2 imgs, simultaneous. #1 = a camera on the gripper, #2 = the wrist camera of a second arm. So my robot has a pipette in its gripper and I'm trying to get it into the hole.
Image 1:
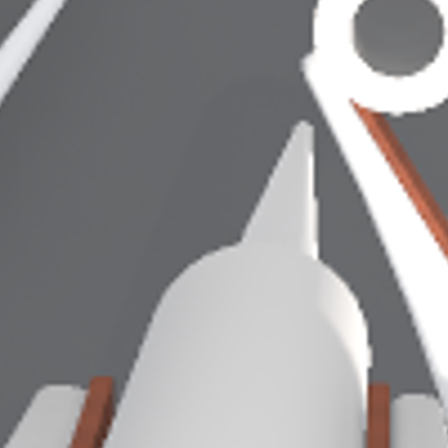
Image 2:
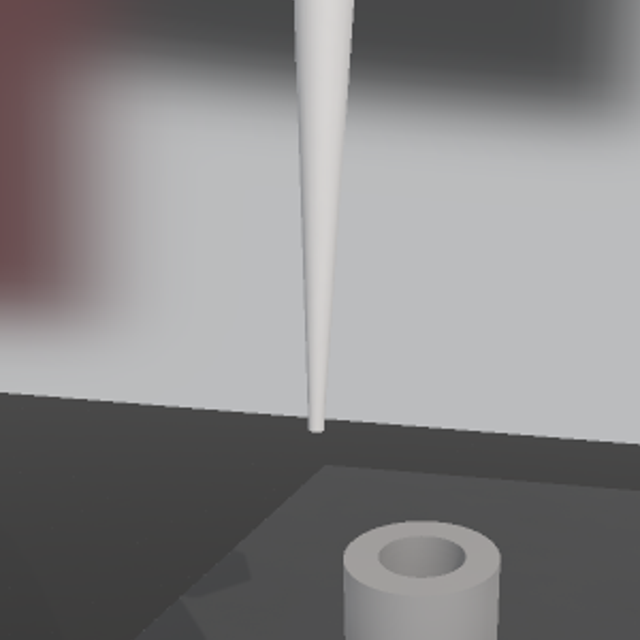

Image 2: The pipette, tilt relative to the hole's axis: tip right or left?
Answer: Left
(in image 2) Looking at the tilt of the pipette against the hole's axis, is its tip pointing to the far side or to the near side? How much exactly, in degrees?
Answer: Near side, 3°
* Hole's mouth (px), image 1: (397, 31)
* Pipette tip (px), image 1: (303, 129)
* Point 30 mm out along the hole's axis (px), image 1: (398, 131)
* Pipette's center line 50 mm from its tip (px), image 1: (264, 322)
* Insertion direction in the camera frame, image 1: [0.00, -0.16, 0.99]
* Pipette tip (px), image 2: (316, 429)
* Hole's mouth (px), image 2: (422, 556)
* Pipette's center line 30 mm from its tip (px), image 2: (323, 33)
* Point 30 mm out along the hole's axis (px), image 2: (425, 202)
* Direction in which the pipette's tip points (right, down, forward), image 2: [-0.08, 0.94, 0.32]
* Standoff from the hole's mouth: 11.5 mm
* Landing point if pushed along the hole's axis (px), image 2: (320, 554)
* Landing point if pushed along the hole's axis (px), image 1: (309, 92)
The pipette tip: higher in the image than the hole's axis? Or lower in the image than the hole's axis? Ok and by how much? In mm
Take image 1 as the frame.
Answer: Lower, 5.0 mm
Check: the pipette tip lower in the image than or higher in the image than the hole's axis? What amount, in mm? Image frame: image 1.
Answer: Lower, 5.0 mm
